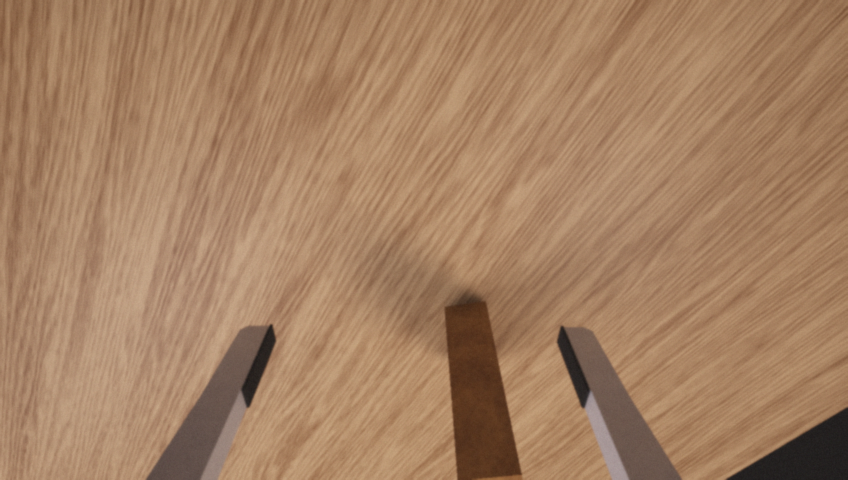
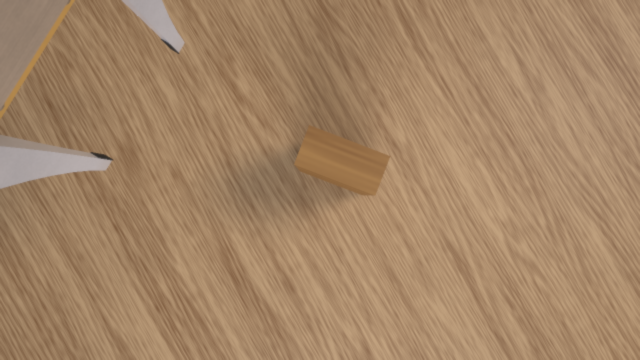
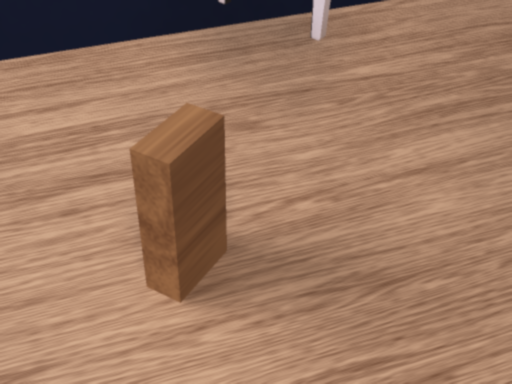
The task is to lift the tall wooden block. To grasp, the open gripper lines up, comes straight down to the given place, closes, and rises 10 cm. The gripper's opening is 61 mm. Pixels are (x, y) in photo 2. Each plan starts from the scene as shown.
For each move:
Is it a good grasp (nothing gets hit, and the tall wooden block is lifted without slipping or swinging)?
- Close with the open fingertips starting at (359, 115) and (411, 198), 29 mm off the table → No
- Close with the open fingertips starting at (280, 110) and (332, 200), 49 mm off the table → No
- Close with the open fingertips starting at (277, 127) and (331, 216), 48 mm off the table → No
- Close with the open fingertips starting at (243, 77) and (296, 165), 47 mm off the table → No
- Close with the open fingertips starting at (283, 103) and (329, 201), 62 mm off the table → No
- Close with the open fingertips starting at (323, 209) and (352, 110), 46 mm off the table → Yes
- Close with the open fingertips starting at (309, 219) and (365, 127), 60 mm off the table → Yes
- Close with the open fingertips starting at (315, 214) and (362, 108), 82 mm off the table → Yes
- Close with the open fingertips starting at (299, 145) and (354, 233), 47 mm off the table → No
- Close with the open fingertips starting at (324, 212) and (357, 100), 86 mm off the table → Yes
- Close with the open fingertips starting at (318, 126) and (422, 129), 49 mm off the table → No
